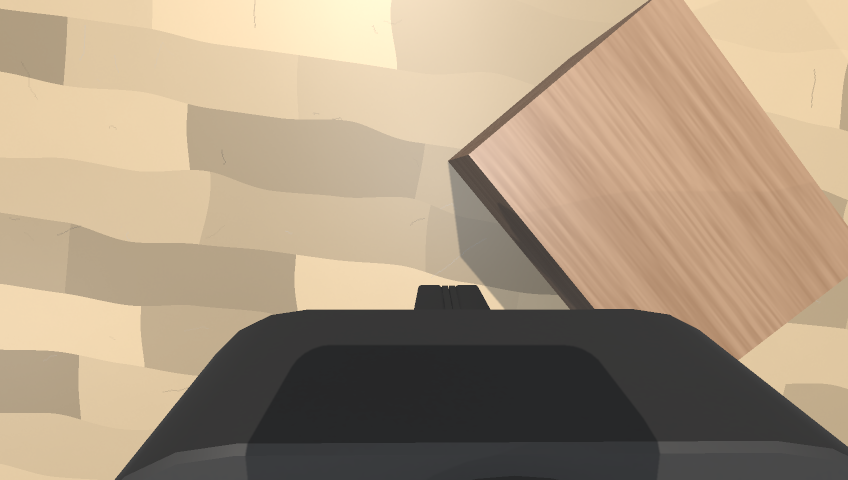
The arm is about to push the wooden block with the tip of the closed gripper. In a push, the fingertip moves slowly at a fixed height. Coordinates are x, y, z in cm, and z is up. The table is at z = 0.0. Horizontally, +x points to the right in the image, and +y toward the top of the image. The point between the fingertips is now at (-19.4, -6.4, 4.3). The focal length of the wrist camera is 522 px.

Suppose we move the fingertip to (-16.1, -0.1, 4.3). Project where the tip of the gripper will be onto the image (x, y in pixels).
(560, 90)

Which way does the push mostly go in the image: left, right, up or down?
up

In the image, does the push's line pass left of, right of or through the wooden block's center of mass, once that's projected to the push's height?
Left of it

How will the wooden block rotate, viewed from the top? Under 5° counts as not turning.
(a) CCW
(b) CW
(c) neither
b

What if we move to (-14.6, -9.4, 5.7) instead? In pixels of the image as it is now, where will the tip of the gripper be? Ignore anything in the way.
(617, 417)

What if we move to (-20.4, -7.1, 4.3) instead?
(412, 324)

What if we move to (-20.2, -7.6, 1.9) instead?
(419, 319)
